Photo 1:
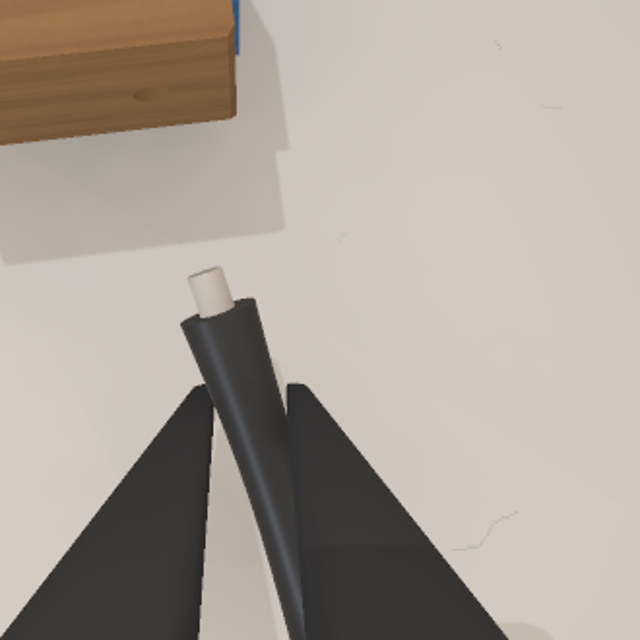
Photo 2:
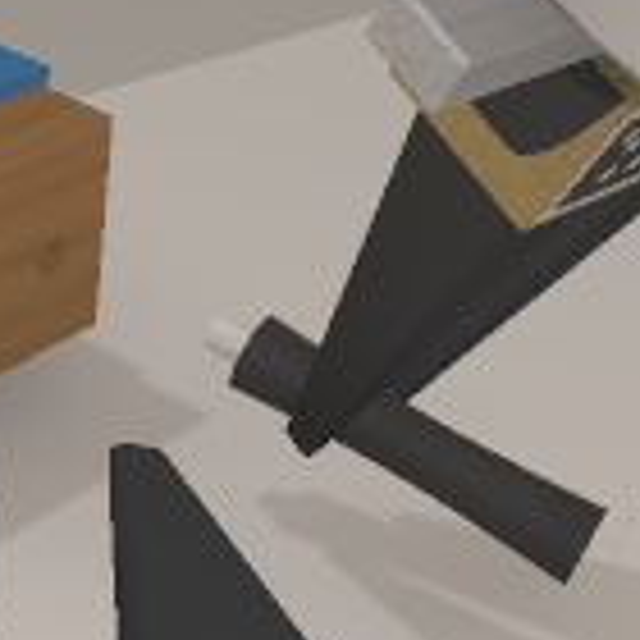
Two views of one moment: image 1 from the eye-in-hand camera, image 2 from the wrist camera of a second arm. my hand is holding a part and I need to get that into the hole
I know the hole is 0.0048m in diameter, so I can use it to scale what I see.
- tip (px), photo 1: (204, 272)
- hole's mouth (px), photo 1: (153, 94)
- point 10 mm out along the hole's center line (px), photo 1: (162, 174)
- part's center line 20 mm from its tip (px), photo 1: (257, 426)
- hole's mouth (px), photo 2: (52, 257)
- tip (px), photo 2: (214, 329)
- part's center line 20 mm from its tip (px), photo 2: (365, 418)
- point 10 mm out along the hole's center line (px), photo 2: (115, 288)
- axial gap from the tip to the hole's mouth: 22 mm
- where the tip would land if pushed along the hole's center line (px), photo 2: (70, 259)
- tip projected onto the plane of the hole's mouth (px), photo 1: (182, 95)
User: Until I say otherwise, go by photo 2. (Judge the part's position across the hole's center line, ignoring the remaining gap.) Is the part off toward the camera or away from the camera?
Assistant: away from the camera
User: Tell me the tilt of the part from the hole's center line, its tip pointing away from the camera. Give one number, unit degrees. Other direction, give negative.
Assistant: -17
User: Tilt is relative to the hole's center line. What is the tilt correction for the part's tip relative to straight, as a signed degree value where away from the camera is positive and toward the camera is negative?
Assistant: +17°
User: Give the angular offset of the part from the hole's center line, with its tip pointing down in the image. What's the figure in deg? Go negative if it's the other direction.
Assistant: -4
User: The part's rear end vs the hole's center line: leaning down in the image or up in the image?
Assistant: down
